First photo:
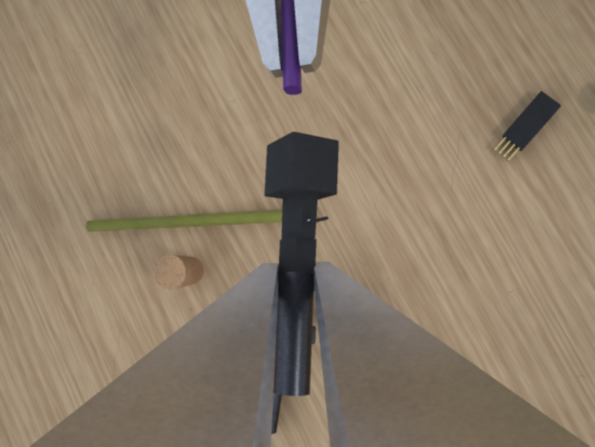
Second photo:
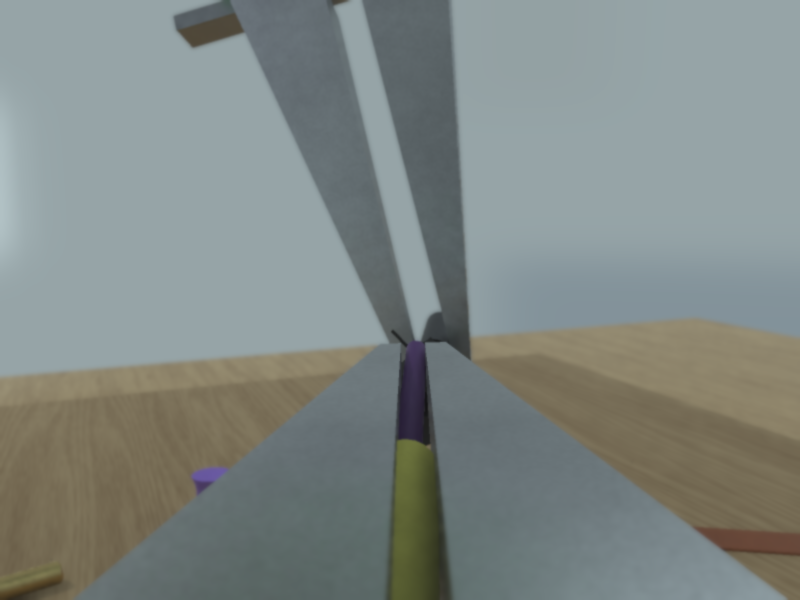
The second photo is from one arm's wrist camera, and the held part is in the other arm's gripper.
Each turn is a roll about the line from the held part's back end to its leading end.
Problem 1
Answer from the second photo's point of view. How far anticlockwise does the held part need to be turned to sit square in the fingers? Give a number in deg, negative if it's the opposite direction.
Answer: -28

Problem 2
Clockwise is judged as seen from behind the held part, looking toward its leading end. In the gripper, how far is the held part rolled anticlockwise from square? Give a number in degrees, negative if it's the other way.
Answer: -28
